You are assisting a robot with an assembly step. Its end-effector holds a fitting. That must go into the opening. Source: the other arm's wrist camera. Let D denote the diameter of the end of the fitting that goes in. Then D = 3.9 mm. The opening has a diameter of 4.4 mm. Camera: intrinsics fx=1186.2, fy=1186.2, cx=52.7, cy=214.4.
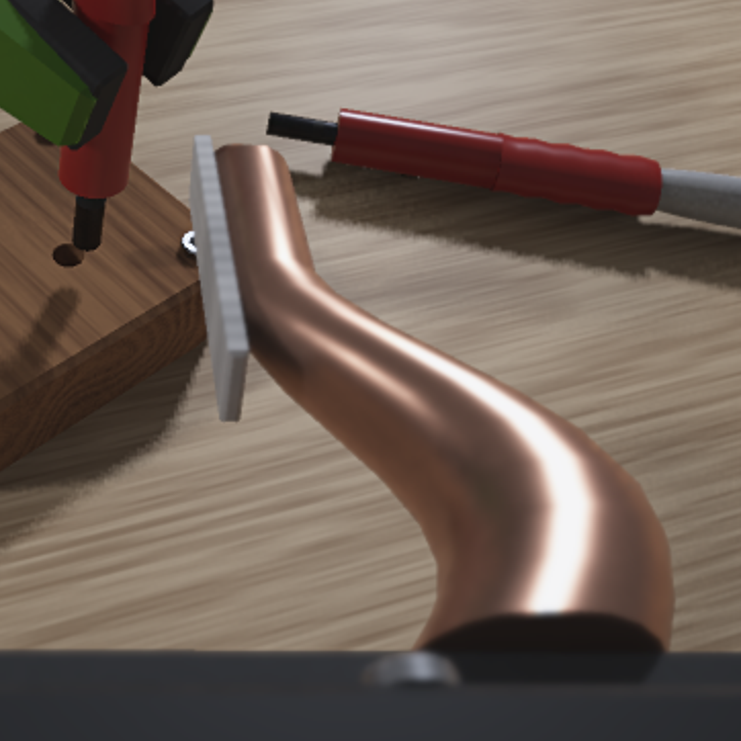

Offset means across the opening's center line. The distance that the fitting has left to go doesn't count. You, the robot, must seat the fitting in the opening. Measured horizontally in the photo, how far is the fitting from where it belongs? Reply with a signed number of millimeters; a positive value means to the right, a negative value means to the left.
+2 mm

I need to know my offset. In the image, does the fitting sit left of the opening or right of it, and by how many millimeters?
Right of it, 2 mm

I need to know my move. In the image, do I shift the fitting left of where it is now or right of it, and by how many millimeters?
Left of it, 2 mm

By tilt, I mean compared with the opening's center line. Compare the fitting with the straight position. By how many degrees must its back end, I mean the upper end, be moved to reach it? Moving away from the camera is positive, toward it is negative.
-3°

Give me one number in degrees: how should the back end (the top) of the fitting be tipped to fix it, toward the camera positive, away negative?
+3°

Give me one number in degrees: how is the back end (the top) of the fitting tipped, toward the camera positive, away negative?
-3°

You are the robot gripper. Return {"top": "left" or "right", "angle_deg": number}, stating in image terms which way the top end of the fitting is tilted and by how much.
{"top": "right", "angle_deg": 2}

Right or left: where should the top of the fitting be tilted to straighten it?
left

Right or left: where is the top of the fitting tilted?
right

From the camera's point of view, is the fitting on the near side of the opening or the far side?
The near side.

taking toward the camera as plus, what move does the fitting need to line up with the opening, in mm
-2 mm
